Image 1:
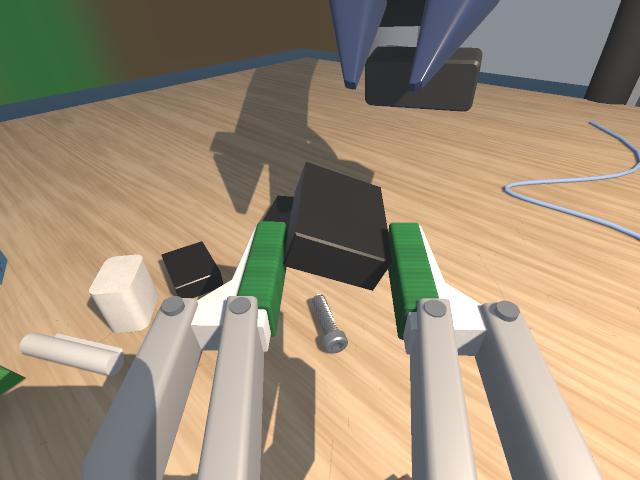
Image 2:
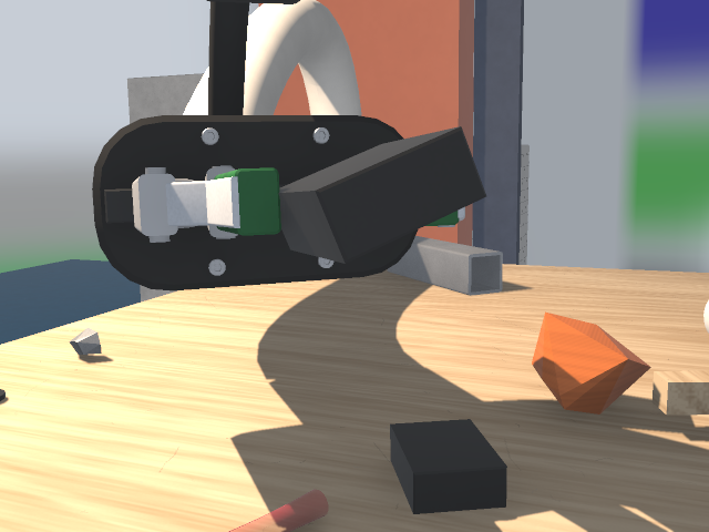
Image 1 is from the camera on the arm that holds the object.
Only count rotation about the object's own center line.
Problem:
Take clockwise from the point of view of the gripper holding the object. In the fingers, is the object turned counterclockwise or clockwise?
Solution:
Clockwise
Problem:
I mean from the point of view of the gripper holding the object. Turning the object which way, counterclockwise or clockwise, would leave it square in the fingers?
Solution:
Counterclockwise
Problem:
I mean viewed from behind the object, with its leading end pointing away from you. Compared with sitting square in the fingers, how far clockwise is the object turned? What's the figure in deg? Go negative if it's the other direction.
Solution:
21
